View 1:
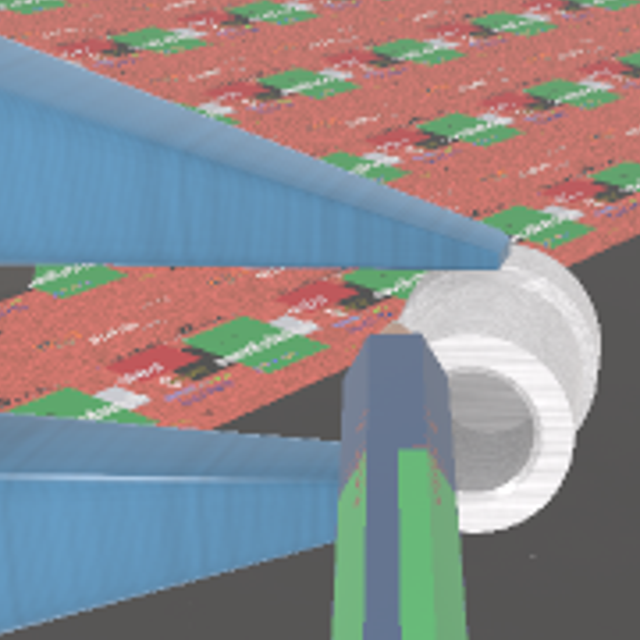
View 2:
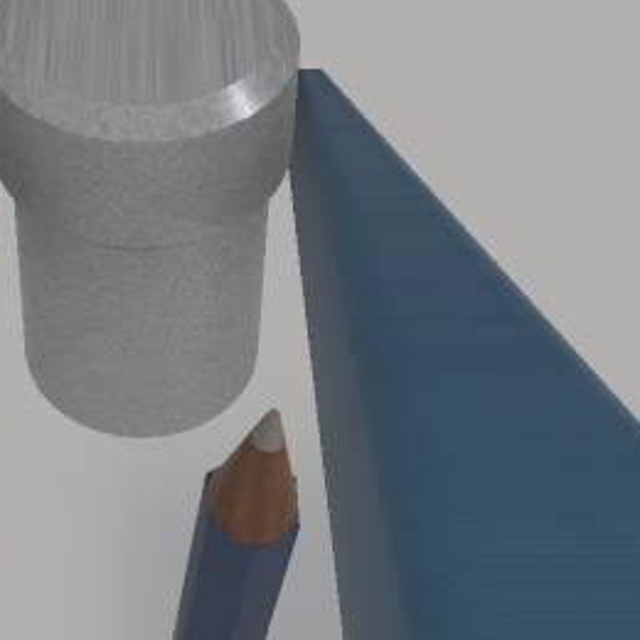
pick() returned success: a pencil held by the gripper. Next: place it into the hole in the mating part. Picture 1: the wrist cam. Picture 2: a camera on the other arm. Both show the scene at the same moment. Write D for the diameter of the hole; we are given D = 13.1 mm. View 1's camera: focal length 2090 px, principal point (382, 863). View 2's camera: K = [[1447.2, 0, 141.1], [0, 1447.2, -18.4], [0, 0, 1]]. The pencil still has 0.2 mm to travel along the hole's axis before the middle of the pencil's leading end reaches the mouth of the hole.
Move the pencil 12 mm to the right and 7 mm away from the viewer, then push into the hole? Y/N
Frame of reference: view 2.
No. That move goes the wrong way. Tilt the pencil's back end 4 degrees to the right and 7 degrees toward the viewer, pivoting on its leading end. Move the pencil 12 mm to the left and 7 mm away from the viewer. Then slide it straight in.
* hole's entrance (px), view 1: (472, 435)
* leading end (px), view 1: (395, 324)
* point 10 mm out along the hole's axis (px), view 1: (463, 465)
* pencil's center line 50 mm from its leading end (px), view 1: (397, 520)
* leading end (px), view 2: (274, 413)
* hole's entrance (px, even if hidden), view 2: (141, 339)
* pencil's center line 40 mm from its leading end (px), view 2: (224, 609)
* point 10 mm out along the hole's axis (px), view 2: (141, 408)
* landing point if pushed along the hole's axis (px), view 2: (274, 412)
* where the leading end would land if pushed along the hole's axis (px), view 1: (395, 324)
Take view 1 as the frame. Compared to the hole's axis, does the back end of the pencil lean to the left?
no
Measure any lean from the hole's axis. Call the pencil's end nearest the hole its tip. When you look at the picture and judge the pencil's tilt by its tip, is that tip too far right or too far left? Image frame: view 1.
The tip is too far left.
